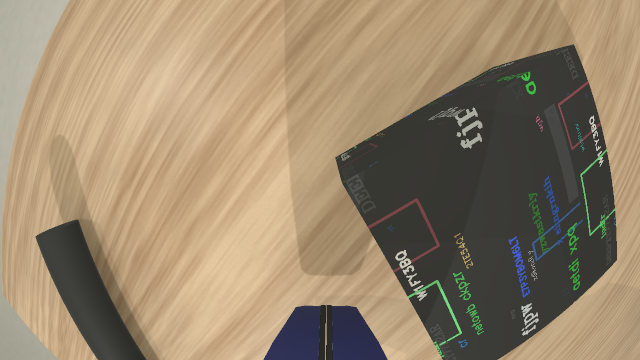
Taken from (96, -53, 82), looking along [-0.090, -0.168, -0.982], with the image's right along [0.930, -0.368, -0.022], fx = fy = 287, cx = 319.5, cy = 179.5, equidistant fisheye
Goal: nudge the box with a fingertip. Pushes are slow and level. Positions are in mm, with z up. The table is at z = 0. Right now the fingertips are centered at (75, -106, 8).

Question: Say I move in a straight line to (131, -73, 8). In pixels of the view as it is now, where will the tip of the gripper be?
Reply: (467, 150)

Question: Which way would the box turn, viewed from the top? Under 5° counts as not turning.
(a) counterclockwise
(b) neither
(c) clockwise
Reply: c
